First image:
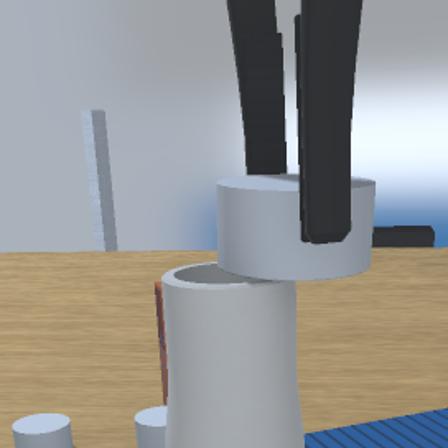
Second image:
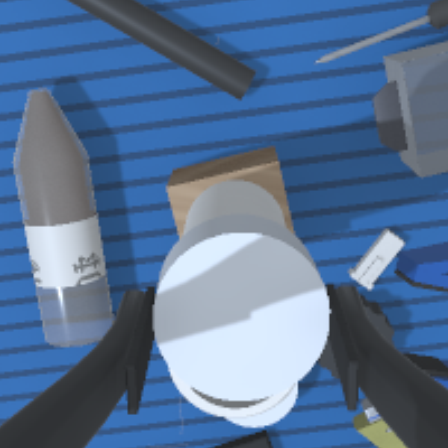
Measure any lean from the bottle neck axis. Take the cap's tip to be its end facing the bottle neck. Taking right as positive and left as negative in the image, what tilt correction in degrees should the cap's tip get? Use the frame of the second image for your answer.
1.6°
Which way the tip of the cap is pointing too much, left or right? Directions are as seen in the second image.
It points too much to the left.
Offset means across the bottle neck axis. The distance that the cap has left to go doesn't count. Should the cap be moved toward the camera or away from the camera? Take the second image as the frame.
away from the camera
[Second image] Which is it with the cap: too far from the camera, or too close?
Too close to the camera, 13.9 mm.
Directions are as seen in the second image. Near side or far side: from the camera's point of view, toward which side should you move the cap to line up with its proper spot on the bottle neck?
Far side
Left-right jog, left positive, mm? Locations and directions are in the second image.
0.8 mm
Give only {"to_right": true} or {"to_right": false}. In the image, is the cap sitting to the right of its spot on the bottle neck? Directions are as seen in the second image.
{"to_right": true}
